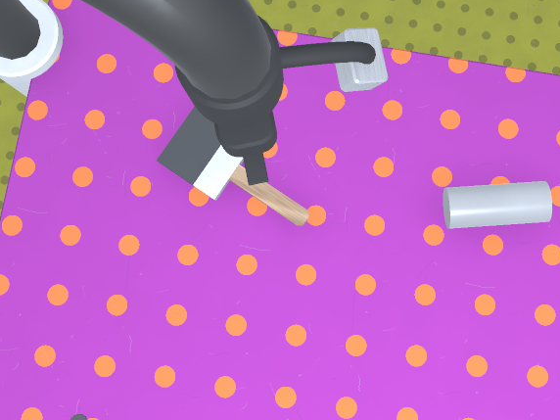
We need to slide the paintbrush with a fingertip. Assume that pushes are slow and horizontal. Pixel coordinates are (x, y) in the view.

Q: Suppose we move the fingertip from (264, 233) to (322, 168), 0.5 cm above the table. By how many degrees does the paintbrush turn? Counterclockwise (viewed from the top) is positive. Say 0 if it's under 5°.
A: 34
